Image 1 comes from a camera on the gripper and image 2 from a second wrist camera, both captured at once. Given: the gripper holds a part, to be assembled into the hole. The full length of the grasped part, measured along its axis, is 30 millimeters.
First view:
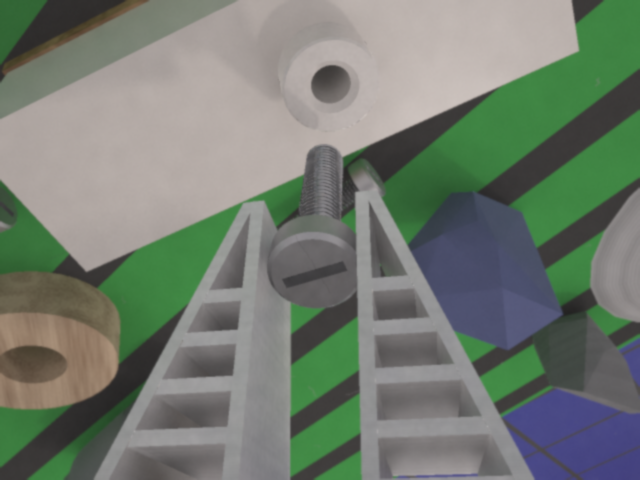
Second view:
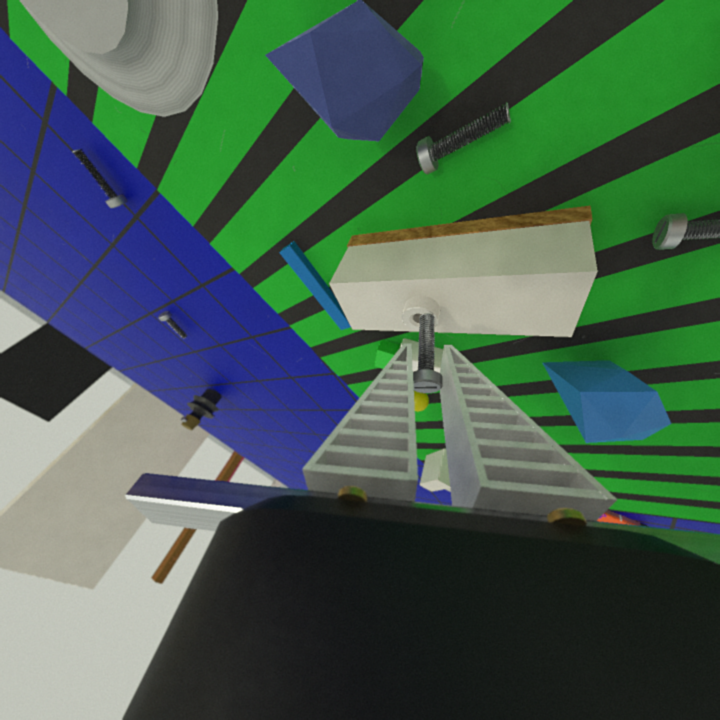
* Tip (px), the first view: [324, 160]
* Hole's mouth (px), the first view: [332, 87]
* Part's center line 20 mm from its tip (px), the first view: [318, 228]
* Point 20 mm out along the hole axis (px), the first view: [356, 148]
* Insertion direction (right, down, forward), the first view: [-0.14, -0.60, 0.79]
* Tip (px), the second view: [427, 317]
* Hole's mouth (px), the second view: [419, 320]
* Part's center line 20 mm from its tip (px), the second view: [426, 362]
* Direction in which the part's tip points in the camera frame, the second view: [0.12, -0.88, 0.45]
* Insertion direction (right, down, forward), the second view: [0.30, -0.82, 0.49]
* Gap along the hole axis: 5.6 mm
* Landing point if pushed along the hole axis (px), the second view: [429, 307]
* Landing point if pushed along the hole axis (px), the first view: [319, 143]

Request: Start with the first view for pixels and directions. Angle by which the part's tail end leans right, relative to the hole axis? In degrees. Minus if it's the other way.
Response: -9.3

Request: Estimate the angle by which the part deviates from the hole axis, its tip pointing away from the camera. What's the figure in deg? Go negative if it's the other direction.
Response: 6.3

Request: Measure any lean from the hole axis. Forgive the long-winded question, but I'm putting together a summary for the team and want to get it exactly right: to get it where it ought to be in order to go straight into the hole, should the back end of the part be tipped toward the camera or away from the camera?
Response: Away

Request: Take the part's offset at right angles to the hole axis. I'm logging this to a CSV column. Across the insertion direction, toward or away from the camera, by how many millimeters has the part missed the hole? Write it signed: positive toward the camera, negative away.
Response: -8.6
